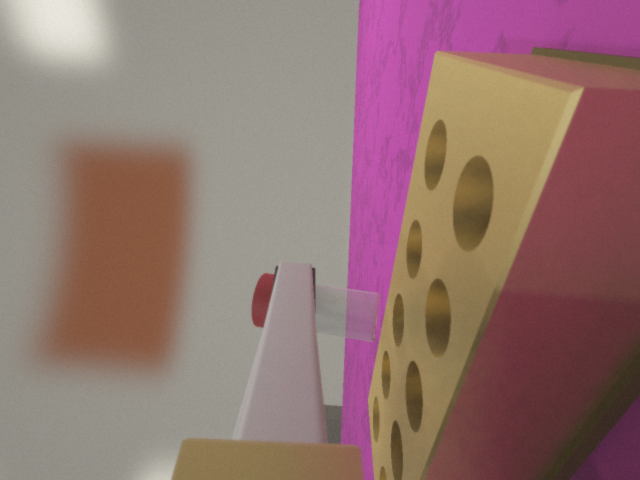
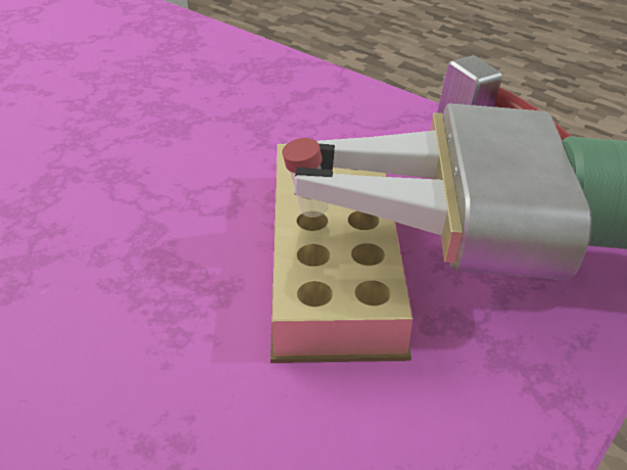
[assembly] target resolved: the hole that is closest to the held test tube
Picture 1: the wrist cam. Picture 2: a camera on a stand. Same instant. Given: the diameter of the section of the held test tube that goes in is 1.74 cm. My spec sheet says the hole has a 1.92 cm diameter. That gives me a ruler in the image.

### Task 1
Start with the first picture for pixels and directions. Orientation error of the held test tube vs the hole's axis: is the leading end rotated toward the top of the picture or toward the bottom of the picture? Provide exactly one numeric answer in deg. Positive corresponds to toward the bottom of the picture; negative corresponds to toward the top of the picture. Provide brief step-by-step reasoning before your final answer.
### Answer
Leading end at [376, 317]
30 mm back along its center line: [297, 305]
If it were straight, that would be at [294, 311]
The difference has a component of 6.7 px toward the top of the picture
At about 2.74 px/mm, that's 6.7 / 2.74 = 2.4 mm
Its rear end leans asin(2.4 / 30) = 5° that way, so its leading end points toward the bottom of the picture
Final answer: +5
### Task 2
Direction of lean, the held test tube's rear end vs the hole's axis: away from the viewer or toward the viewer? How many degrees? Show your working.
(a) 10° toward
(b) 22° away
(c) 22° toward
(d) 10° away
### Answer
If it were straight, the held test tube would be seen about 81° from end-on
It's seen about 91° from end-on
Its rear end leans 91 - 81 = 10° away from the viewer, so its leading end points toward the viewer
Final answer: d
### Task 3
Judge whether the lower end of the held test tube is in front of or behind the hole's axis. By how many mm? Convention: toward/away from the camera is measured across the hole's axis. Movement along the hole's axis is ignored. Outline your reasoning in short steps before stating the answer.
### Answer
The first picture: leading end at [376, 317], hole at [398, 319]
The second picture: leading end at [314, 208], hole at [312, 220]
Let g be the gap along the axis, d the offset away from the first picture's camera, and s the offset downward in the first picture
s ≈ -0.3 mm
In the first picture it looks 7.4 mm out along the axis: 0.98 g + 0.21 d = 7.4
In the second picture it looks 1.4 mm across the axis (right is positive): -0.71 d + 0.7 s = 1.4
Solving: g = 8.0 mm, d = -2.3 mm
Final answer: In front, 2.3 mm
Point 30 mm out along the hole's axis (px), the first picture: [316, 313]
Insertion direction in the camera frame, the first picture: [1.00, 0.06, -0.04]
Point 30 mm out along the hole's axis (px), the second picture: [312, 179]
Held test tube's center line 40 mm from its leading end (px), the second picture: [302, 155]
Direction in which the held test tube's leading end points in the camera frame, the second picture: [0.17, 0.71, 0.68]
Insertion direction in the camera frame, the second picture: [0.00, 0.76, 0.64]
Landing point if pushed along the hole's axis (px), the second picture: [314, 218]
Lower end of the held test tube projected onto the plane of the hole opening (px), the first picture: [399, 319]
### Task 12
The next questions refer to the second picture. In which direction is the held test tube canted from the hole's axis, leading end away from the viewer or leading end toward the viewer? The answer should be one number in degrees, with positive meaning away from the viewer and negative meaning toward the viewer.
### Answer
+4
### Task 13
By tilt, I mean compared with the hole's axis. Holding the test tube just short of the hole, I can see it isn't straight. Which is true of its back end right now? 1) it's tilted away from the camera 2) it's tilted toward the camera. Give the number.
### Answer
2
